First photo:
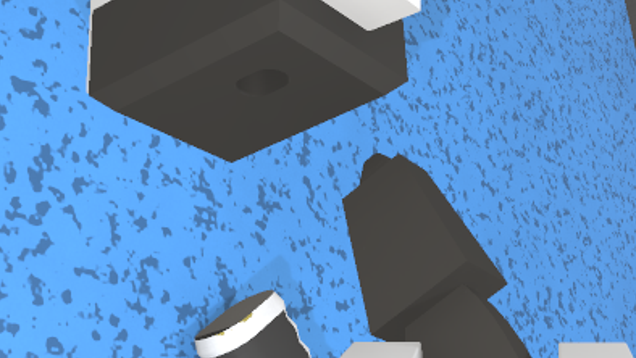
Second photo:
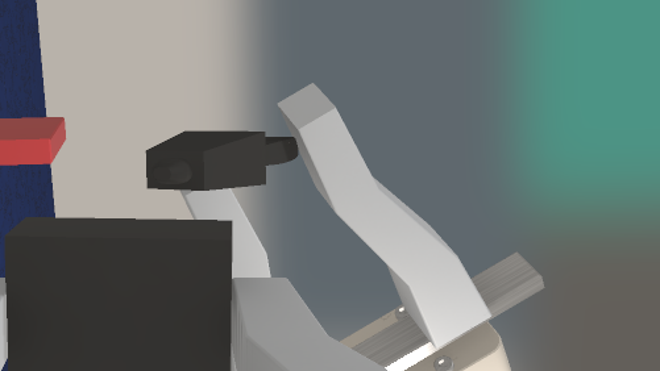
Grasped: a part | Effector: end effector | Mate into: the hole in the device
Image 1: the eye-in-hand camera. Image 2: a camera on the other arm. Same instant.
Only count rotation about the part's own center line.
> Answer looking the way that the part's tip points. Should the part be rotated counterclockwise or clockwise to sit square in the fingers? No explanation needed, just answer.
Clockwise
